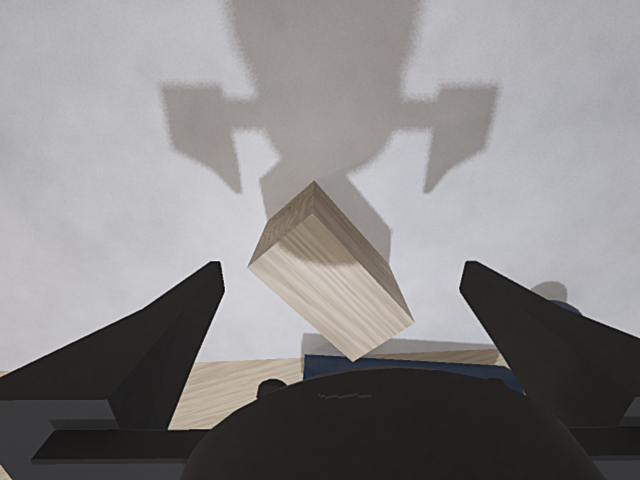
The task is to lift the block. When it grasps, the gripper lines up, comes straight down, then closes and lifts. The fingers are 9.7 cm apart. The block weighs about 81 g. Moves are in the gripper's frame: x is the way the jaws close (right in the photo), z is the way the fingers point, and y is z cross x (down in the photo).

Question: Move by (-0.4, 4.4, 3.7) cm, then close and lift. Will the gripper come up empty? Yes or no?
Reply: Yes

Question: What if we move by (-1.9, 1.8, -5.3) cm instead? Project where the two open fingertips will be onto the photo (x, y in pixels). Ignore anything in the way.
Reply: (101, 440) and (466, 437)

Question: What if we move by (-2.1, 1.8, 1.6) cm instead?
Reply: (193, 290) and (396, 289)

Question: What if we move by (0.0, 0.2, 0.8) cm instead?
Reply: (229, 269) and (452, 268)

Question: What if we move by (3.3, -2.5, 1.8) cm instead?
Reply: (306, 202) and (532, 201)
